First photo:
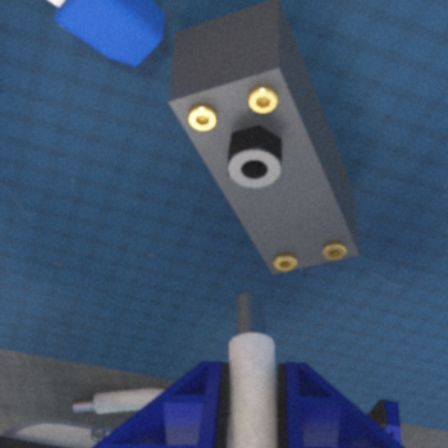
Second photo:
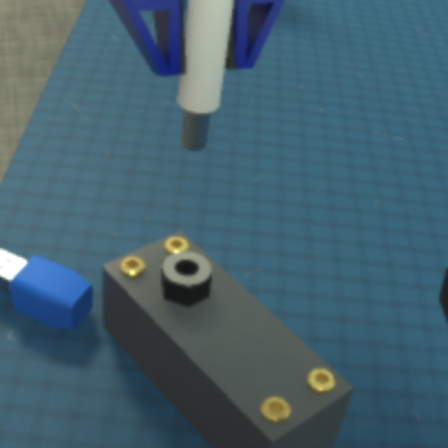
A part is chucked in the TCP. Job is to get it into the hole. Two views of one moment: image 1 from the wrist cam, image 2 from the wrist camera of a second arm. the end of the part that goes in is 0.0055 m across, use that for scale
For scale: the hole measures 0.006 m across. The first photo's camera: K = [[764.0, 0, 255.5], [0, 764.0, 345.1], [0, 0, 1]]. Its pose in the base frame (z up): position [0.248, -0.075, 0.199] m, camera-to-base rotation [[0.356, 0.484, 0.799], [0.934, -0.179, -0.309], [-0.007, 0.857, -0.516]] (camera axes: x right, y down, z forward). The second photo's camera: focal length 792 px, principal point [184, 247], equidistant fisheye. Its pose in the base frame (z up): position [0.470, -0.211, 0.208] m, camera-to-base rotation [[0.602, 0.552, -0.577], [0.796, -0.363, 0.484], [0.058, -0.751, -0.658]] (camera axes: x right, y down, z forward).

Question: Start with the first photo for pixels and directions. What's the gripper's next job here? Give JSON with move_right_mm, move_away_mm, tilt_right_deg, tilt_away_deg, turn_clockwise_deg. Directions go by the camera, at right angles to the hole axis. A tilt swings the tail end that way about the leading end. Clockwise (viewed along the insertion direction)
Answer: {"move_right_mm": 0.6, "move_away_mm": 0.6, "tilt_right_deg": -2, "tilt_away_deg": 0, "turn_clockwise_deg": 0}
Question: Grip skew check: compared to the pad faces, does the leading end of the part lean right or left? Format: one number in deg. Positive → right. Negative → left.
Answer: -2.5
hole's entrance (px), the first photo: [254, 169]
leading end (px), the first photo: [250, 296]
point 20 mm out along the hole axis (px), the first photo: [253, 240]
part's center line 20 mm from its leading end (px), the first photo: [252, 386]
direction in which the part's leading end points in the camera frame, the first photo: [-0.03, -0.86, 0.52]
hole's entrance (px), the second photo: [186, 267]
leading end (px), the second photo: [193, 146]
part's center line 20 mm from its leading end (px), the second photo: [203, 63]
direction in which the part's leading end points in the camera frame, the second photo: [-0.09, 0.75, 0.65]
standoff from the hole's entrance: 34.5 mm
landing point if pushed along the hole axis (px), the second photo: [183, 266]
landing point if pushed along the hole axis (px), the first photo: [251, 167]
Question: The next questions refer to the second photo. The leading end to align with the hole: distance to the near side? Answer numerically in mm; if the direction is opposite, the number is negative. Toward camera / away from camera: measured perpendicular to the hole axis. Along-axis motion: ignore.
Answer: 0.4
